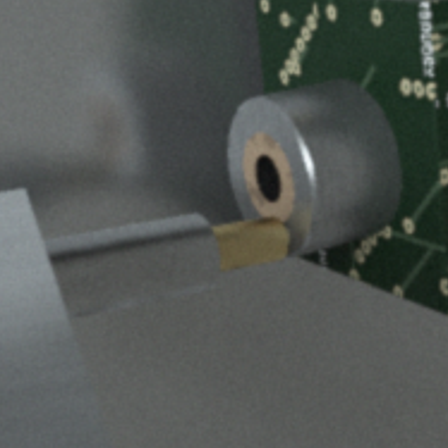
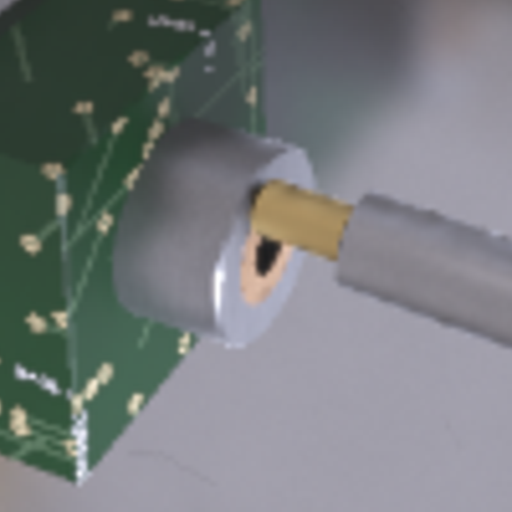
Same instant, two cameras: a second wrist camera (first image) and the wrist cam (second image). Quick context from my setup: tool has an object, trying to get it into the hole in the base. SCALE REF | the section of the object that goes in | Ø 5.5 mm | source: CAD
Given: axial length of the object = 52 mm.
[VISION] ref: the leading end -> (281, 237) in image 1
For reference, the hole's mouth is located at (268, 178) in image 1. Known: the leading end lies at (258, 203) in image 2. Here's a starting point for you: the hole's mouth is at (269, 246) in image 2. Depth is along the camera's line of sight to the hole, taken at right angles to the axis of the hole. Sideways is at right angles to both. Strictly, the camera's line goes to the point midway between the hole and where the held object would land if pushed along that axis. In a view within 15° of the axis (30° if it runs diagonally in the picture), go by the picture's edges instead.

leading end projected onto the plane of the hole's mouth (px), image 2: (256, 202)
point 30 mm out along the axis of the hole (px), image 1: (41, 234)

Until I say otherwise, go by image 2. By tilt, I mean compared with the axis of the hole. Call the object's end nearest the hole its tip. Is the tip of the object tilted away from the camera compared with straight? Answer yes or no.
no

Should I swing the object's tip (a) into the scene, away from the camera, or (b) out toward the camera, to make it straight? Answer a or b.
a
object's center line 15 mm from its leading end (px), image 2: (395, 251)
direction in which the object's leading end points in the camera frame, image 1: [0.93, -0.16, 0.34]
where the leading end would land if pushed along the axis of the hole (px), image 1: (283, 236)

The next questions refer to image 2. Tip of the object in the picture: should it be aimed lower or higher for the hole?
lower

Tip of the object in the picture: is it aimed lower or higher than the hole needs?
higher

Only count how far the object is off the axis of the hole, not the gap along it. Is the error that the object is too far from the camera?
No

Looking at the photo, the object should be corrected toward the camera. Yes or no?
No
